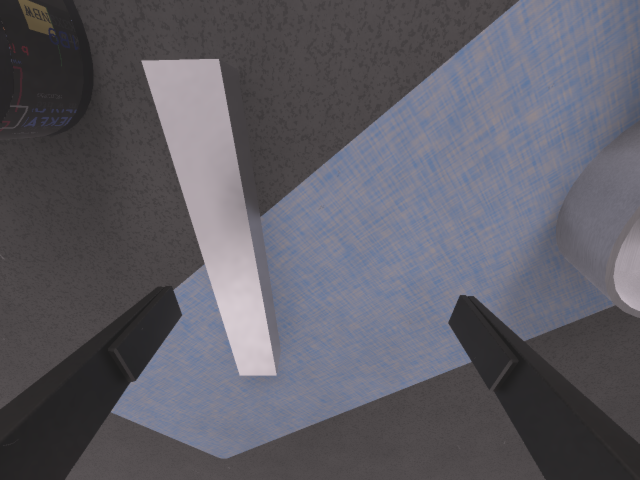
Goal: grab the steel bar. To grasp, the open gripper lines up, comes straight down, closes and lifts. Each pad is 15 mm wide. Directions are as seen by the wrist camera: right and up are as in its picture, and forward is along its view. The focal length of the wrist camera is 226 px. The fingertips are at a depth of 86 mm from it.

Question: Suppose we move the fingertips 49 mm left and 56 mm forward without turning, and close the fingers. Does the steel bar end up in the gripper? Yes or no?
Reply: Yes
